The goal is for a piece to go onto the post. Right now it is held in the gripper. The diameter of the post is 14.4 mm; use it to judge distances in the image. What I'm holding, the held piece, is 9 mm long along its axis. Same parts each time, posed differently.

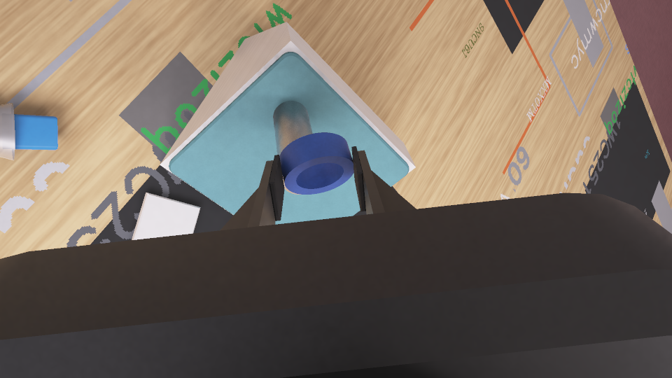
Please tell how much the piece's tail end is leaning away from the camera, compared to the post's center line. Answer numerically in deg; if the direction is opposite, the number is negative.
+25

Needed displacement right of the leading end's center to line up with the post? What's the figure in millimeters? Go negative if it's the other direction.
-5
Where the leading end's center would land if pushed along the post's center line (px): x=311, y=145

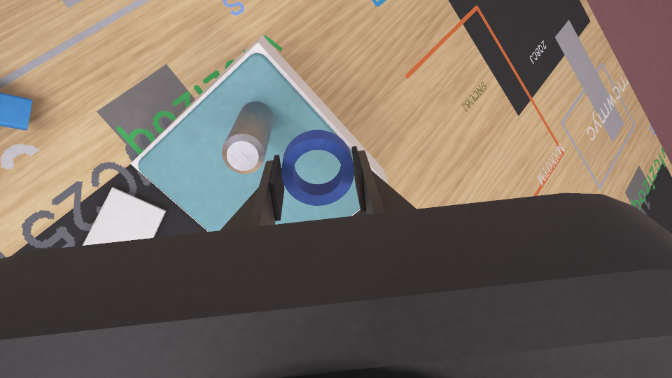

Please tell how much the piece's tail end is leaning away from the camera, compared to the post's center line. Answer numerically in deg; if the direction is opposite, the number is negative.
0

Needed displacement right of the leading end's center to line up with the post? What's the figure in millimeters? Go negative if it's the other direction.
-24
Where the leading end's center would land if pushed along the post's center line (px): x=317, y=153

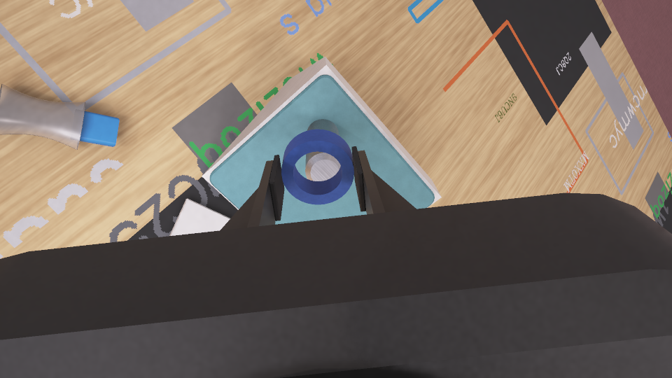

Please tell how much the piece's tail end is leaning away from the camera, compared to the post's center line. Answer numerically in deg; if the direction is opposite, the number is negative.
+6

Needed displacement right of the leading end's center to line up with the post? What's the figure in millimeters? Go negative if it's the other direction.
+2
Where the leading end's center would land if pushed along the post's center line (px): x=317, y=141

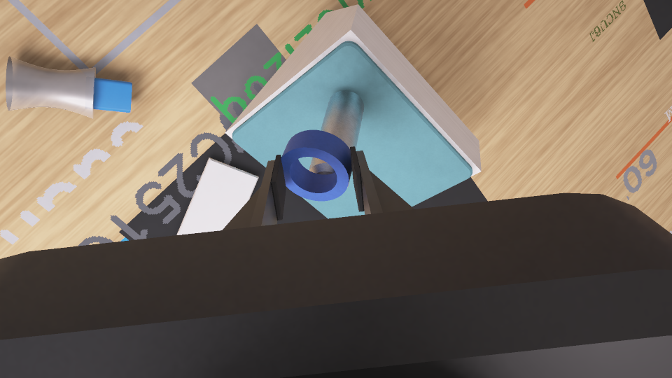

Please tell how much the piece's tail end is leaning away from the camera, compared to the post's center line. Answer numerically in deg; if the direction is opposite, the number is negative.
+1

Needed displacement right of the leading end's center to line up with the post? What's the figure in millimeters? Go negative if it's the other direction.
+5
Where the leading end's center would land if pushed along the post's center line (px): x=320, y=154

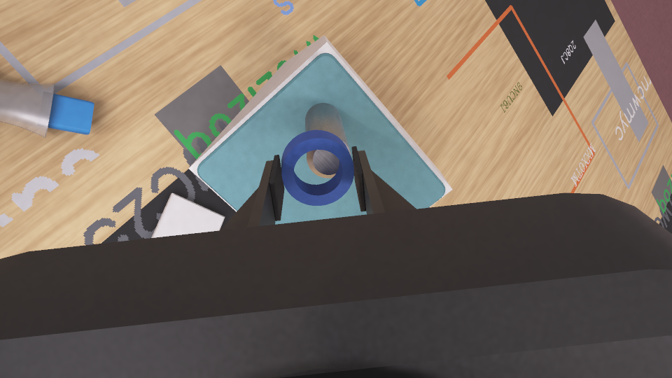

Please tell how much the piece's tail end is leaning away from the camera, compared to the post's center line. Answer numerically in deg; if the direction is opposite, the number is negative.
0

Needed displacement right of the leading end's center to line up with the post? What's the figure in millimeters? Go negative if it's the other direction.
+4
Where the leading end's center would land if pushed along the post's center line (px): x=316, y=162

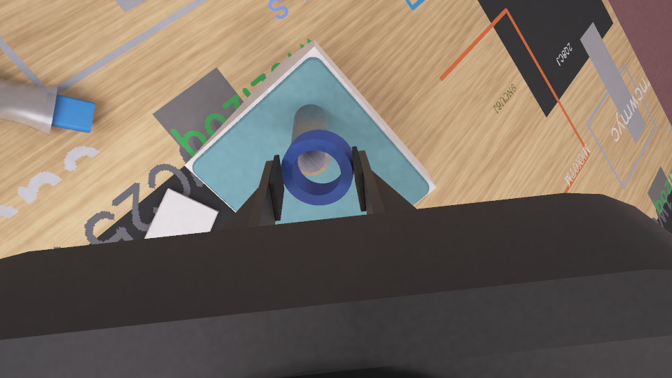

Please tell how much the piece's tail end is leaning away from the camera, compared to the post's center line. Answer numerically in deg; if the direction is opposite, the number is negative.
+2

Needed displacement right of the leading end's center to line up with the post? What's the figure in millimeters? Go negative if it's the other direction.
-3
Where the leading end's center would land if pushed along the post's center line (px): x=320, y=150

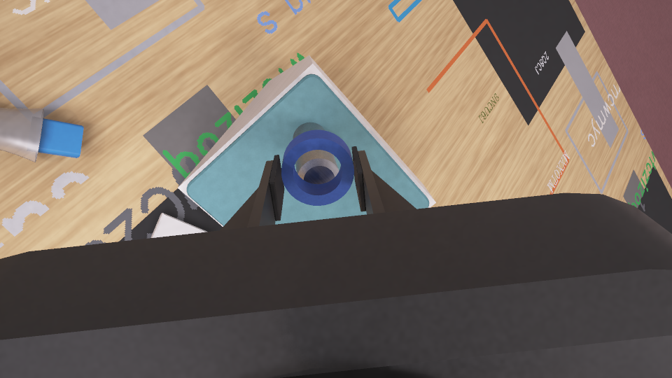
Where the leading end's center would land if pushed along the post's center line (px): x=316, y=159

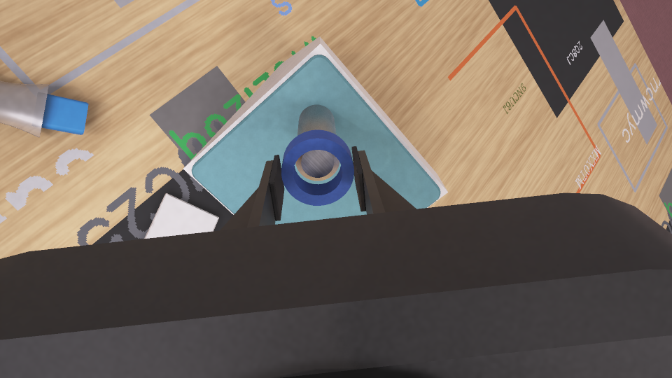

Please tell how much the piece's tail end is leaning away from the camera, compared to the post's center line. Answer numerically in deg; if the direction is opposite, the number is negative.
0

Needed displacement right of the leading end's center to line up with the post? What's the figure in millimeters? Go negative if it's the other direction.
0
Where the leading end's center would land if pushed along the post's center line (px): x=317, y=162
